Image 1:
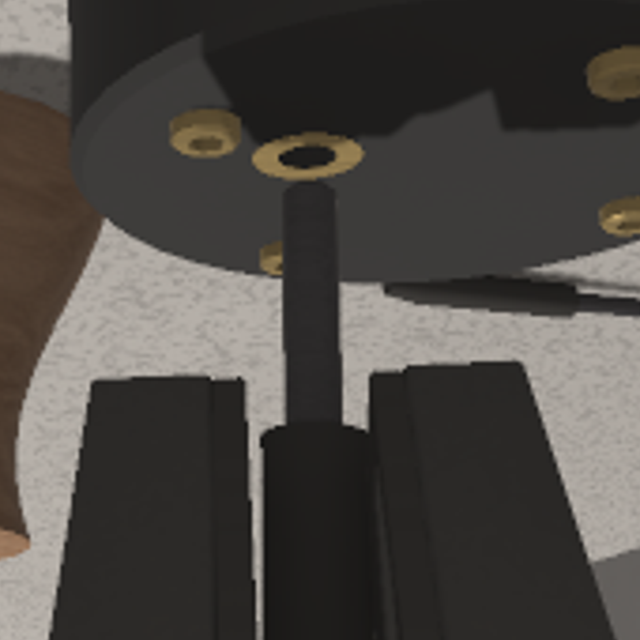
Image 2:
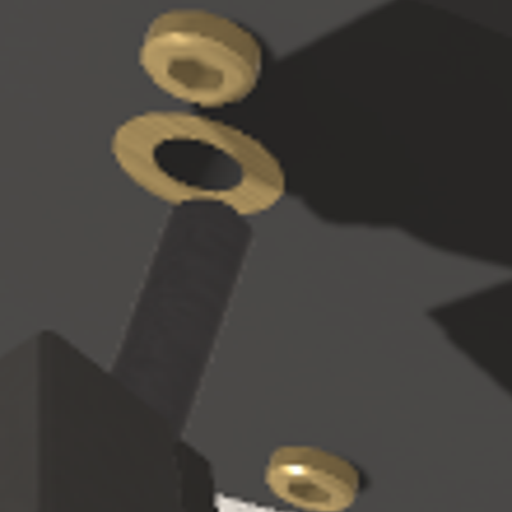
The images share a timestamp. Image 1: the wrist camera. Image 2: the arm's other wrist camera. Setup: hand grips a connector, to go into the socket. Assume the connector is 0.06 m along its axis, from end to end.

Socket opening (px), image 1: (307, 156)
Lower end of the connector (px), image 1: (309, 187)
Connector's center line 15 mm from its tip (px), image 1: (313, 391)
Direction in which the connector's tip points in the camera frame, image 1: [0.00, -0.94, 0.33]
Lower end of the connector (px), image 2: (214, 215)
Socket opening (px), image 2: (198, 164)
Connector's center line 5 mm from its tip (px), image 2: (181, 307)
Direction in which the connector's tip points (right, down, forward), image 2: [0.35, -0.82, 0.46]
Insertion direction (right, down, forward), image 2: [0.32, -0.84, 0.44]
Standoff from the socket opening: 3.3 mm
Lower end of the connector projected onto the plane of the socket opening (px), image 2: (234, 154)
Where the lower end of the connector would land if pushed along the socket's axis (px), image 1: (306, 144)

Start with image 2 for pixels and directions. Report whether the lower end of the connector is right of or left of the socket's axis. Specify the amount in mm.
Right, 1.4 mm

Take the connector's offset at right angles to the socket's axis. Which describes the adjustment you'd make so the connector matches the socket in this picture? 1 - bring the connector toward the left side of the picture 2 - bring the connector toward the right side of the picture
1

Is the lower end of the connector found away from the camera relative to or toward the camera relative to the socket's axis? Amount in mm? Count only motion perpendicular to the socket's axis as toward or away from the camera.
Toward, 1.8 mm

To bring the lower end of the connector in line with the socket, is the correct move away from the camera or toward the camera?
Away

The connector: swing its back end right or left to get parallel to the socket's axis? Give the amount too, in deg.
Right, 2°

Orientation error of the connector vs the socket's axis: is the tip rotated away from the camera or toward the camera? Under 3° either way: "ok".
ok

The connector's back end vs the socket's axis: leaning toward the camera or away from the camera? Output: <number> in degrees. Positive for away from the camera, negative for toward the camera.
-1
